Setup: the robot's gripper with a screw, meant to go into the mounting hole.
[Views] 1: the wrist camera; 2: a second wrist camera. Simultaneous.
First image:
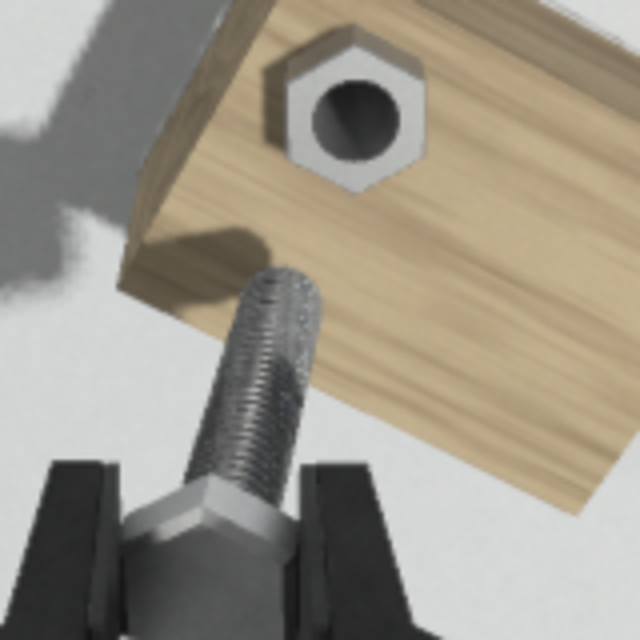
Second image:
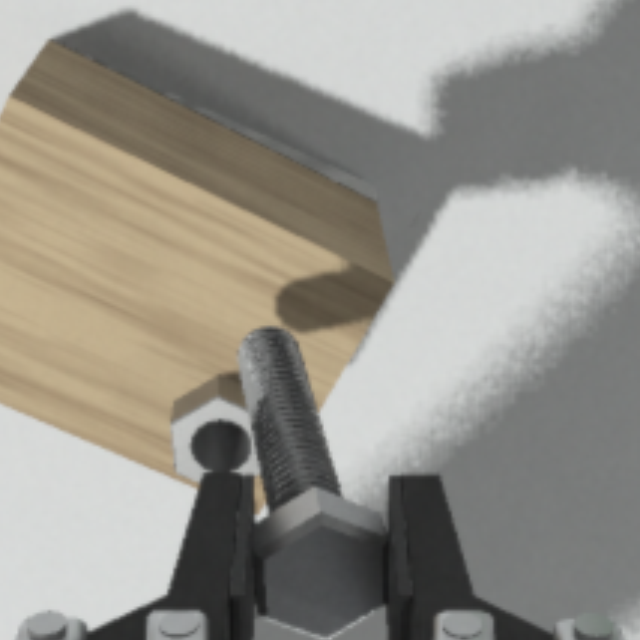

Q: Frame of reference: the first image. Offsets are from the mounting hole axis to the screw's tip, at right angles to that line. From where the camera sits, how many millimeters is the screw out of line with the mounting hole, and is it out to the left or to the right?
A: 11 mm, to the left
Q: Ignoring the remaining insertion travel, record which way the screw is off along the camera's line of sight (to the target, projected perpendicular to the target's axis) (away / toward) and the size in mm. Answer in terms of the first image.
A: Away, 24 mm
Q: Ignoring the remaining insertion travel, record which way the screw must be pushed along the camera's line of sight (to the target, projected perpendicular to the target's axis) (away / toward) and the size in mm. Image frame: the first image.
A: Toward, 24 mm
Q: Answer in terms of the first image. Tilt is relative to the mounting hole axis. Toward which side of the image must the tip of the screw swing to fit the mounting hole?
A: Left
